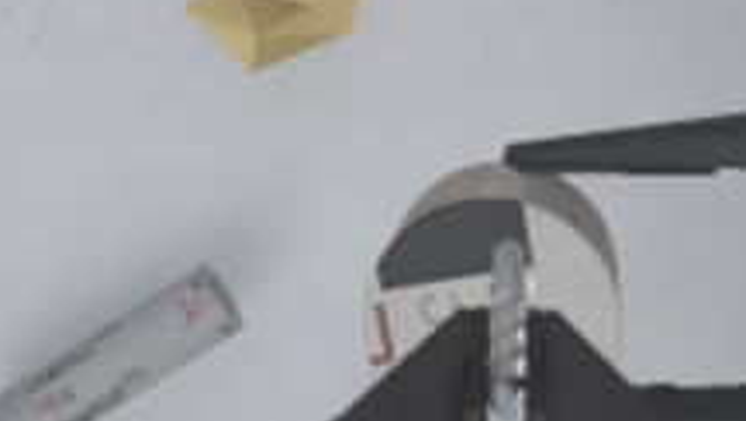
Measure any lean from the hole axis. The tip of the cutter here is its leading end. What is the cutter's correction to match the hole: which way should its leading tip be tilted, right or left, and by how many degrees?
Right, 3 degrees

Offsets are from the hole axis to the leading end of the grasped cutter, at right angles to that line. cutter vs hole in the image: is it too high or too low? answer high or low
high
